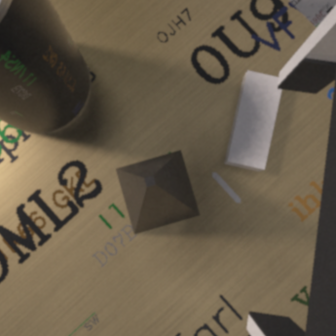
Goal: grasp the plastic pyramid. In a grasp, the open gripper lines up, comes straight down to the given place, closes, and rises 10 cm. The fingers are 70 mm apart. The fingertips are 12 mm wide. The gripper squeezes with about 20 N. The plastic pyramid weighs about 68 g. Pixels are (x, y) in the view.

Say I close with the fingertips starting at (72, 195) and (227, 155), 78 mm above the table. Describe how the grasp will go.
It's held firmly, and lifts cleanly.
